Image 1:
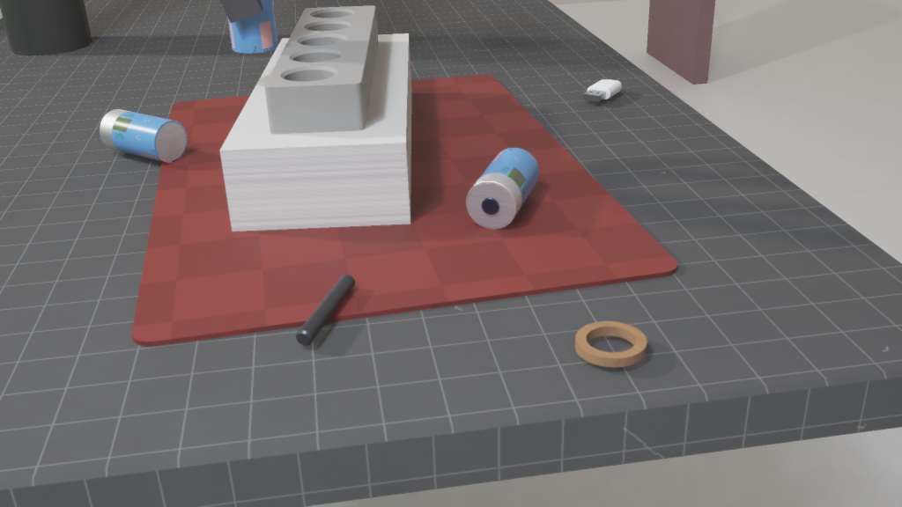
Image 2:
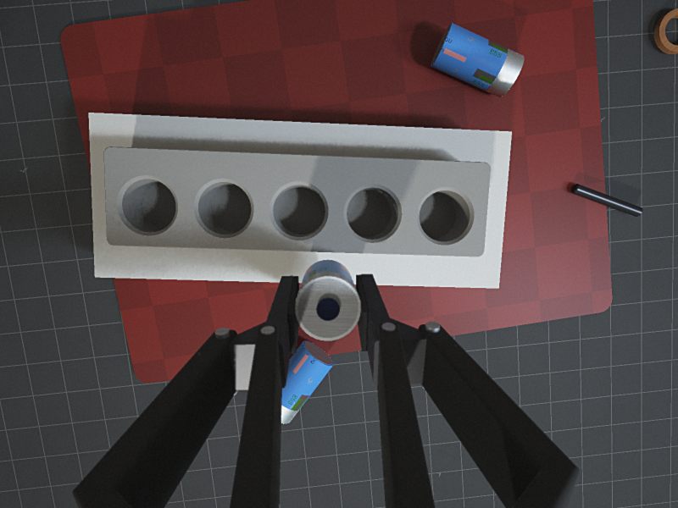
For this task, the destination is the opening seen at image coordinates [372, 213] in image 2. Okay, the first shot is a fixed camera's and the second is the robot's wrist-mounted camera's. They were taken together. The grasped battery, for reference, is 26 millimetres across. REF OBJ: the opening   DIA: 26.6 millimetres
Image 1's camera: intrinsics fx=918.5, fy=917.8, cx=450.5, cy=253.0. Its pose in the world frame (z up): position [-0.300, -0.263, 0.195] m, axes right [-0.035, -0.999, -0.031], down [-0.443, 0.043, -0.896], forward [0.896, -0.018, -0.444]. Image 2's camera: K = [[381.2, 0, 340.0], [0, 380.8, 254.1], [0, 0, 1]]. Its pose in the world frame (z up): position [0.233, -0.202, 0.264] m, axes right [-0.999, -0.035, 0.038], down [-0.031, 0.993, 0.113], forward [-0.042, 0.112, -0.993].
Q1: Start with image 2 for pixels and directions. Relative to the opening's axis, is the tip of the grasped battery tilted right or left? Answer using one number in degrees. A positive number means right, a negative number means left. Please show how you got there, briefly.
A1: Tip at [327, 284]
50 mm back along its center line: [328, 308]
If it were straight, that would be at [328, 308]
The difference has a component of 0.0 px right
At about 2.57 px/mm, that's 0.0 / 2.57 = 0.0 mm
Its rear end leans asin(0.0 / 50) = 0° that way
Answer: 0

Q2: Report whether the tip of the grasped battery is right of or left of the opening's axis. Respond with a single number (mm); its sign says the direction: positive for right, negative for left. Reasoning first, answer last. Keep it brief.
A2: Tip at [327, 284], opening at [372, 213]
Gap along the axis ≈ 0.2 mm
Pushed straight in, it lands at [327, 284]
Its miss has a component of 45.2 px left
Scale that way ≈ 1.94 px/mm
Offset = 45.2 / 1.94 = 23.3 mm
Answer: -23.3

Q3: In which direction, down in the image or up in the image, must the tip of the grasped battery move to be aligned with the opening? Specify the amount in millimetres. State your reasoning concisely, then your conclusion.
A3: Tip at [327, 284], opening at [372, 213]
Gap along the axis ≈ 0.2 mm
Pushed straight in, it lands at [327, 284]
Its miss has a component of 70.4 px down in the image
Scale that way ≈ 1.93 px/mm
Offset = 70.4 / 1.93 = 36.5 mm
Answer: up, 36.5 mm

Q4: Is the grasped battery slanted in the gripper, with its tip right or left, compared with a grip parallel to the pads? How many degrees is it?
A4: 0°
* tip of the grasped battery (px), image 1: [255, 48]
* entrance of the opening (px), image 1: [316, 55]
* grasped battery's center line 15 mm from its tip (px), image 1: [251, 21]
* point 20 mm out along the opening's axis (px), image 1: [312, 19]
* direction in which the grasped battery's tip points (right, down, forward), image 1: [0.03, 0.90, 0.44]
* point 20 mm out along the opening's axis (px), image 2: [378, 214]
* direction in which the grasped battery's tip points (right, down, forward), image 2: [-0.04, -0.11, 0.99]
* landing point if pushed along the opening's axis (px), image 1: [255, 48]
